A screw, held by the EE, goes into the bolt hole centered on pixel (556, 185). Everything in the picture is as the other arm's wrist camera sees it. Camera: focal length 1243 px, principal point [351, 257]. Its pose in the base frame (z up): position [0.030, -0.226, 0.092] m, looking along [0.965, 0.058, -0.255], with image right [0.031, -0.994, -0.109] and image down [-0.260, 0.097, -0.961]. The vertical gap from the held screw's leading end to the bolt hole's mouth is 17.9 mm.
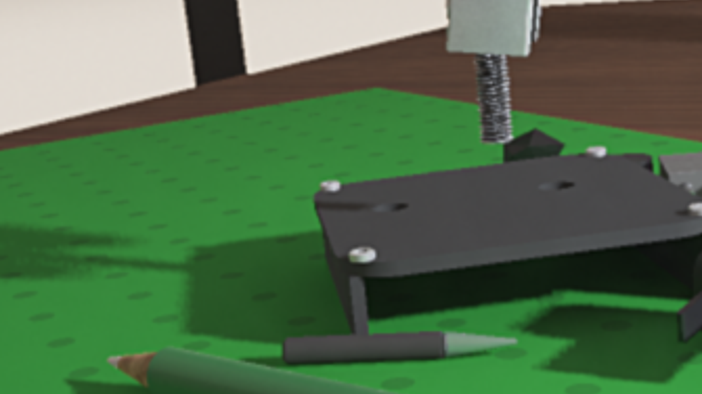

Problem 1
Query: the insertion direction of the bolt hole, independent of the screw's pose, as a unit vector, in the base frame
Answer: [0.00, 0.00, -1.00]

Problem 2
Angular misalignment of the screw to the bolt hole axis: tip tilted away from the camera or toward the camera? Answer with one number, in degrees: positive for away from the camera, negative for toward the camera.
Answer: 0

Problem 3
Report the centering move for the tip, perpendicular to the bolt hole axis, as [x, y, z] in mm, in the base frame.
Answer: [24.6, -16.4, 0.0]

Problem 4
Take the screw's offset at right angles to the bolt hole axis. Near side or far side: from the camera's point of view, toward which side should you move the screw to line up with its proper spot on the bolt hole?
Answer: Far side

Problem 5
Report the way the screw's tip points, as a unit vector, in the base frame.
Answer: [0.00, 0.01, -1.00]

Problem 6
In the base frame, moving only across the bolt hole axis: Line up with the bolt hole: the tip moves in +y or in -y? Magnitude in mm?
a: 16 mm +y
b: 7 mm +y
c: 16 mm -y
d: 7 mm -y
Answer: c

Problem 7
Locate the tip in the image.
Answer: [496, 141]

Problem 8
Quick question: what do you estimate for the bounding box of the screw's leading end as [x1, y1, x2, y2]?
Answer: [480, 137, 512, 144]

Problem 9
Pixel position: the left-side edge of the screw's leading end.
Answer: [480, 142]

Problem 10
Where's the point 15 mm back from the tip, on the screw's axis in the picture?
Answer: [491, 78]

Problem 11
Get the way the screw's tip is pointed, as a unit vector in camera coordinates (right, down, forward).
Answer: [0.10, 0.96, 0.26]

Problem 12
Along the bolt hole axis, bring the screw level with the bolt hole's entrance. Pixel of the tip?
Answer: [502, 213]
